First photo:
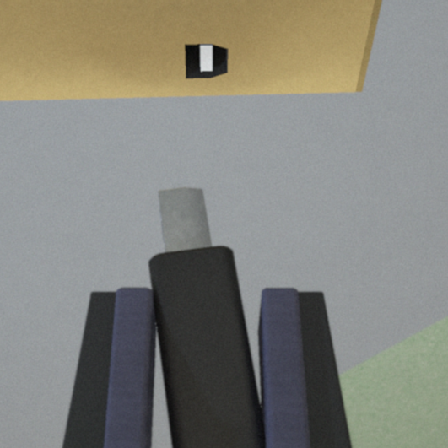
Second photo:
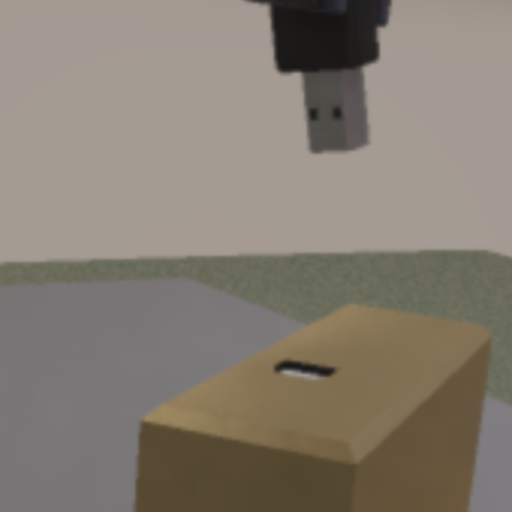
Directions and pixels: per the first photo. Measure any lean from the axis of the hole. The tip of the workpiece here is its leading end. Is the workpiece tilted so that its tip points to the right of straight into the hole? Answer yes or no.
no

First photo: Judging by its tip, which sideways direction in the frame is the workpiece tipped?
Left

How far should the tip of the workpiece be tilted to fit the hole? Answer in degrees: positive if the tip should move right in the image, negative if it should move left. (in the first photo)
+6.3°

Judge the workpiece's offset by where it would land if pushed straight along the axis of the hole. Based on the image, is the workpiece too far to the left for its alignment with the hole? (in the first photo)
Yes

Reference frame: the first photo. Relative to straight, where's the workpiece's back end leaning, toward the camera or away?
It's leaning away from the camera.

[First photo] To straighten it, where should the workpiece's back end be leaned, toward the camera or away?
It should be leaned toward the camera.
